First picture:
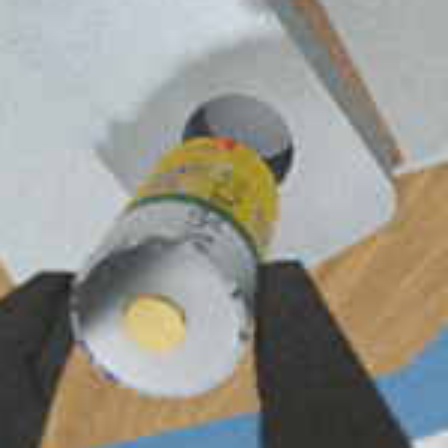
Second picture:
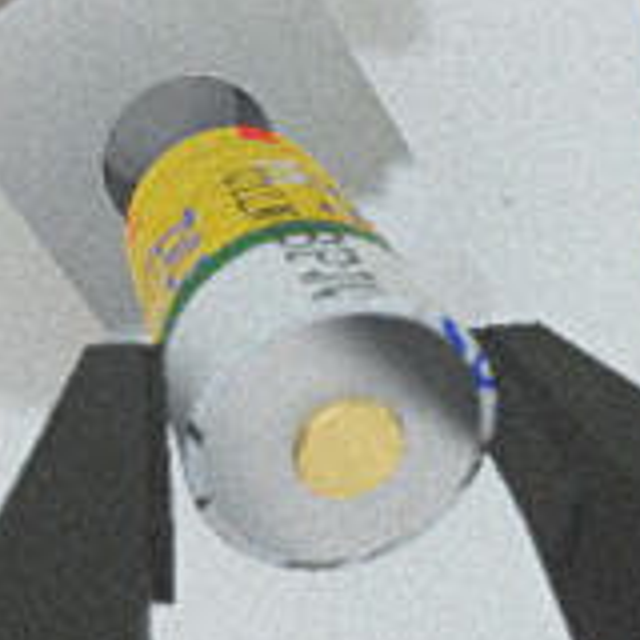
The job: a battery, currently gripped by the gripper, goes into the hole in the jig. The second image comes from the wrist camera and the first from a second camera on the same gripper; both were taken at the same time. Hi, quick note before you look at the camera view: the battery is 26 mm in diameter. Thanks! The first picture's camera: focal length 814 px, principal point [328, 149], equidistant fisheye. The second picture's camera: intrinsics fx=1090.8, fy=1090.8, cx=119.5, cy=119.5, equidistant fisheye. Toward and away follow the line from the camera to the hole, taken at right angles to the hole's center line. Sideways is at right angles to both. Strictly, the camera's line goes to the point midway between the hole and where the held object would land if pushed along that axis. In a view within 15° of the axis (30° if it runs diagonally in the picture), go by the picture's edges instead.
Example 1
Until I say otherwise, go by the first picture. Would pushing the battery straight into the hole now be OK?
Yes. It's lined up and straight, so slide it straight in.

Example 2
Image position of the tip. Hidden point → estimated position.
[213, 200]

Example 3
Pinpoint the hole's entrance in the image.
[236, 149]

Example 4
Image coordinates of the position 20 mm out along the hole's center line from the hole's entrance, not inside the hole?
[222, 179]

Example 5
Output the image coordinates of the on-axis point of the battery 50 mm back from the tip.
[156, 322]

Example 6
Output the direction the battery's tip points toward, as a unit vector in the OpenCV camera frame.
[0.03, -0.28, 0.96]

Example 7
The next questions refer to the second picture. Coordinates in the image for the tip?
[232, 229]

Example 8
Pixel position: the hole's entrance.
[191, 163]

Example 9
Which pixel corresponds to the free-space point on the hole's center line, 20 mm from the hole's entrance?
[215, 203]

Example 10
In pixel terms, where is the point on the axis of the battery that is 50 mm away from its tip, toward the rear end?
[346, 445]

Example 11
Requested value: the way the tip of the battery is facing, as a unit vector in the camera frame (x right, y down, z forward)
[-0.09, -0.25, 0.96]

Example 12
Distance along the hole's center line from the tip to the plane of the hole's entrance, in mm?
31.5 mm

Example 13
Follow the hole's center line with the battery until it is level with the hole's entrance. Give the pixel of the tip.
[191, 161]

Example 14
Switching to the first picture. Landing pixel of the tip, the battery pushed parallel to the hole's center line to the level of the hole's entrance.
[236, 150]
